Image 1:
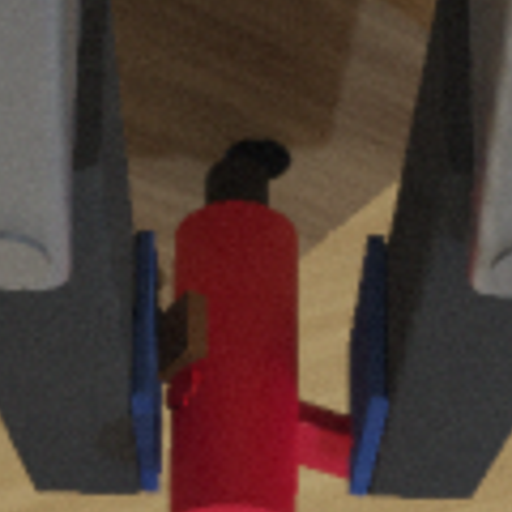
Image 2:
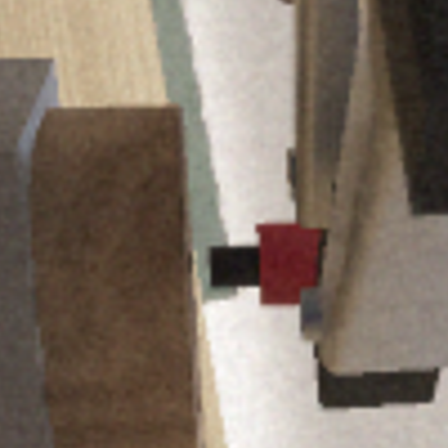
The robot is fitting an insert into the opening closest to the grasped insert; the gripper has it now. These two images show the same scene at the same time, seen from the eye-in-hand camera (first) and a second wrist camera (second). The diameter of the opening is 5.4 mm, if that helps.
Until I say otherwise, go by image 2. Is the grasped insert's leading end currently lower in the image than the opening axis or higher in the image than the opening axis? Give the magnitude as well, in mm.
lower, 0.8 mm

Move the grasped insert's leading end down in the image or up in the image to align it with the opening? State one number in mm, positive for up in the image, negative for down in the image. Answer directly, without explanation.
0.8

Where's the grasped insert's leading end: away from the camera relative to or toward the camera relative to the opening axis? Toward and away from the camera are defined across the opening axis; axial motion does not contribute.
toward
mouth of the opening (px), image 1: (257, 160)
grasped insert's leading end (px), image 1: (236, 176)
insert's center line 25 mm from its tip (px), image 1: (233, 475)
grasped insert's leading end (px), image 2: (209, 268)
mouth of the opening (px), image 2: (191, 261)
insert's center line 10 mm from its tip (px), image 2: (299, 263)
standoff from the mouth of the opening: 2.0 mm
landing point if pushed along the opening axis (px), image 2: (191, 269)
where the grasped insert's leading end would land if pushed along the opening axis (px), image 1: (237, 153)
